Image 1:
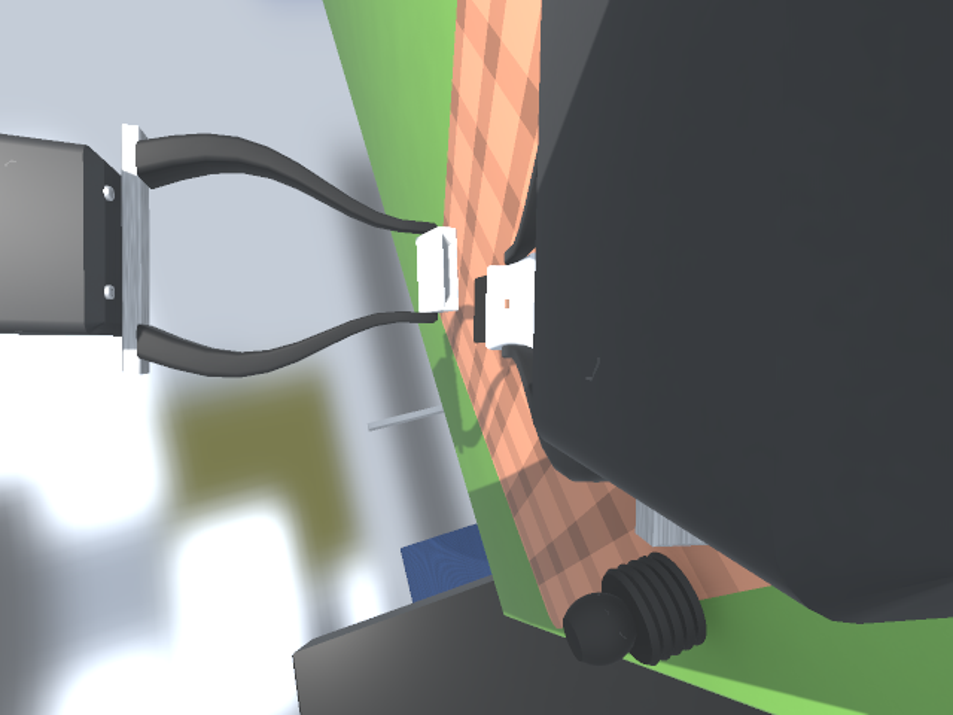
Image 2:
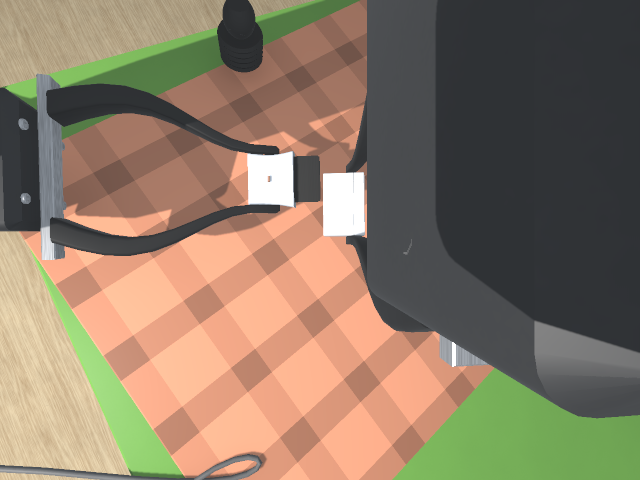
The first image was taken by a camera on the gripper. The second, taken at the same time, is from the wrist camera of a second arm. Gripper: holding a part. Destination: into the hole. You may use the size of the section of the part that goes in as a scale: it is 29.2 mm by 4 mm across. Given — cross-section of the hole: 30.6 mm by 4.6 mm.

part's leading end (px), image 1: (477, 311)
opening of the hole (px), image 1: (449, 268)
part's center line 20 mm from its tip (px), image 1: (502, 307)
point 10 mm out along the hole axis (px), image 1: (460, 265)
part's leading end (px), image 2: (320, 179)
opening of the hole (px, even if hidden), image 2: (323, 205)
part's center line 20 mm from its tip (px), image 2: (289, 180)
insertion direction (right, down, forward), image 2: [1.00, -0.01, -0.10]
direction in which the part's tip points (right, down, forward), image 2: [1.00, -0.02, -0.07]
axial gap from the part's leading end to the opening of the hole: 3.3 mm
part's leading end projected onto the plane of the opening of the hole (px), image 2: (325, 179)
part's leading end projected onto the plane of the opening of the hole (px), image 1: (473, 311)
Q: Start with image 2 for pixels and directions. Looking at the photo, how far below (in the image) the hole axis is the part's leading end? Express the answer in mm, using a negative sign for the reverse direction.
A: -16.1
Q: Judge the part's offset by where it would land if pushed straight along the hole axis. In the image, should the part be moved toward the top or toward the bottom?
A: Bottom
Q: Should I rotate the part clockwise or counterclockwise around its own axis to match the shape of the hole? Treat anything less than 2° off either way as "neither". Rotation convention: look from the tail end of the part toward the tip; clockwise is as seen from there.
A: counterclockwise
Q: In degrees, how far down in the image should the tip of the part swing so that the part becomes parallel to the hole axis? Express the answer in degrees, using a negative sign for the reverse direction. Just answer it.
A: 0.0
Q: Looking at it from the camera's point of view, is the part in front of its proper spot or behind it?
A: behind
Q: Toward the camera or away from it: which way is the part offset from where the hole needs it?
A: Away
